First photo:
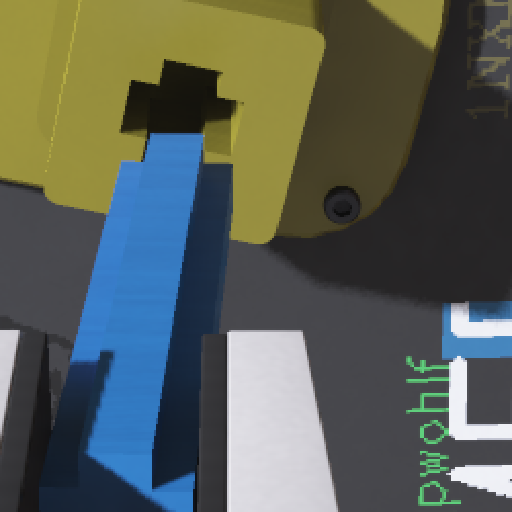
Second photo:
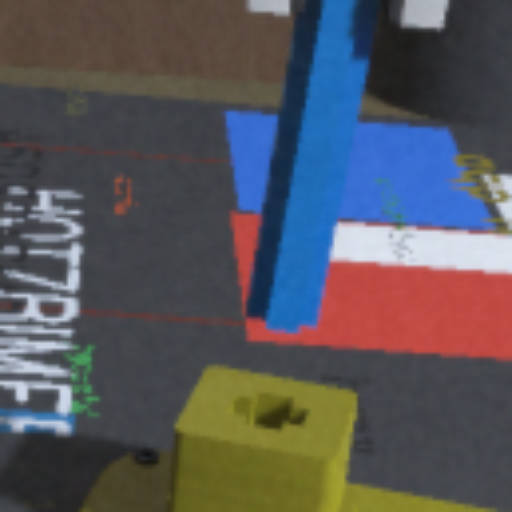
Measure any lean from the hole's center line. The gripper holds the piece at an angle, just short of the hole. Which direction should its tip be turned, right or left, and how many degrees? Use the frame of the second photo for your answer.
Right, 3 degrees

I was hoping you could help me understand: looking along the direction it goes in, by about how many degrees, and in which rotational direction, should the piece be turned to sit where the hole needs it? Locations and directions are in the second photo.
12° clockwise

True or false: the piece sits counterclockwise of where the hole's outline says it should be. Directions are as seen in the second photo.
True.

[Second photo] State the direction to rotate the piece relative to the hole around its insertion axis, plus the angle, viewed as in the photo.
clockwise, 12°

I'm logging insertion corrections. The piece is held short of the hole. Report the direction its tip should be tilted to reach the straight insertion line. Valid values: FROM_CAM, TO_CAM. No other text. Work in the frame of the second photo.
TO_CAM

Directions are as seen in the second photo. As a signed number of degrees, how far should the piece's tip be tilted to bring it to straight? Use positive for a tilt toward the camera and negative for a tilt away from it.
+3°
